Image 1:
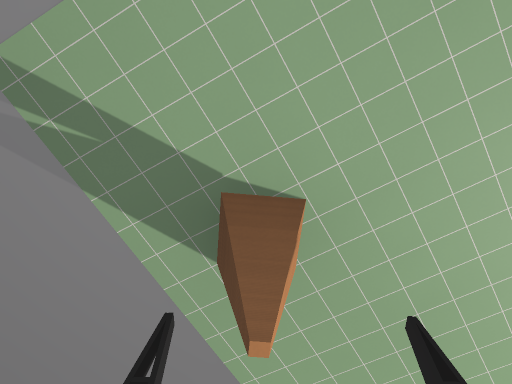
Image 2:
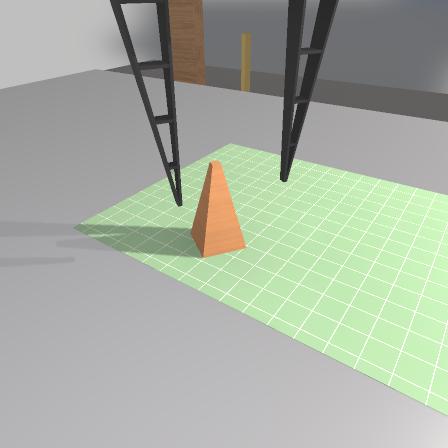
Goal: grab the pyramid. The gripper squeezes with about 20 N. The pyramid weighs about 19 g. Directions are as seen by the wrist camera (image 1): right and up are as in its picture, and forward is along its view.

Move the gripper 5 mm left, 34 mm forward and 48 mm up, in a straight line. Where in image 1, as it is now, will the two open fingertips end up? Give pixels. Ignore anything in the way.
[177, 164] and [363, 167]

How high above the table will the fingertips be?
-13 mm

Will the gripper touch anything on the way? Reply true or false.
true
